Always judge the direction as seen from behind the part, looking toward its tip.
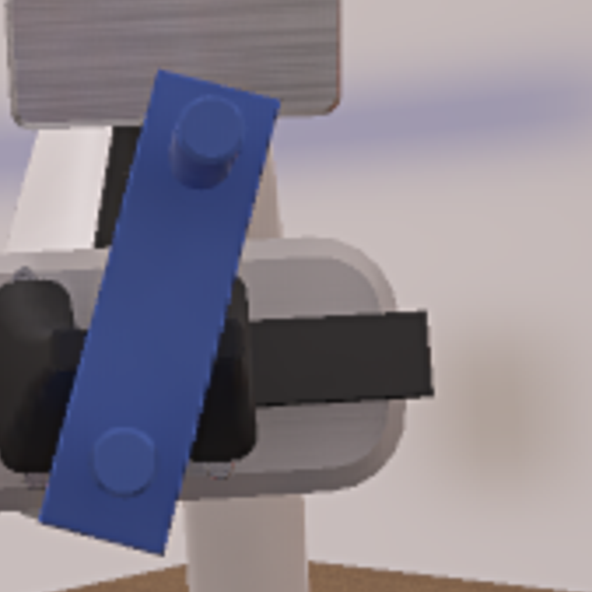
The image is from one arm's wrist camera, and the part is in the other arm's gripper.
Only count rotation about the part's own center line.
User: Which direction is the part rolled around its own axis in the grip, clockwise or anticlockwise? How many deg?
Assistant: 18.3 deg anticlockwise

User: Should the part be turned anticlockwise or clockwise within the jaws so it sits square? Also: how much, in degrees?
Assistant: 18.3 deg clockwise
